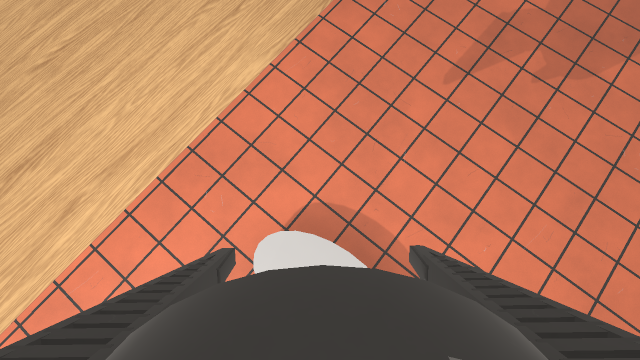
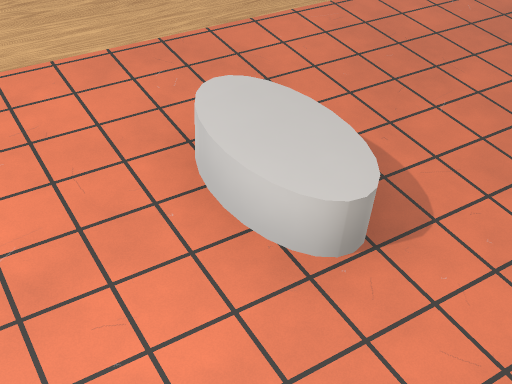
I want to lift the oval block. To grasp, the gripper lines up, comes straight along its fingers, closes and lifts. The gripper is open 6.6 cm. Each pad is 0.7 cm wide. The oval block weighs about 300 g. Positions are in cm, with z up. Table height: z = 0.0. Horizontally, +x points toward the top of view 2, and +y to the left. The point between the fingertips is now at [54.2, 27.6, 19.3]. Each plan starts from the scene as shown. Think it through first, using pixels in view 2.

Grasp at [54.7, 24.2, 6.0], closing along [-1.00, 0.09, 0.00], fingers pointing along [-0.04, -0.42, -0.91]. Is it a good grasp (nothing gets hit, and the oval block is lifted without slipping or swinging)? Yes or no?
Open fingertips: [352, 108] and [349, 51]
Their height above the table: 6.0 cm
Way in: clear.
Between the pads: nothing. They close 2.0 cm short of it.
Answer: No

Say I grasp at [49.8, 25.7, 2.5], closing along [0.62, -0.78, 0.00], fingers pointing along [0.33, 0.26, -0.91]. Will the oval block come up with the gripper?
Open fingertips: [280, 198] and [366, 156]
Their height above the table: 2.5 cm
Way in: a finger hits the oval block at [290, 190].
Answer: No.
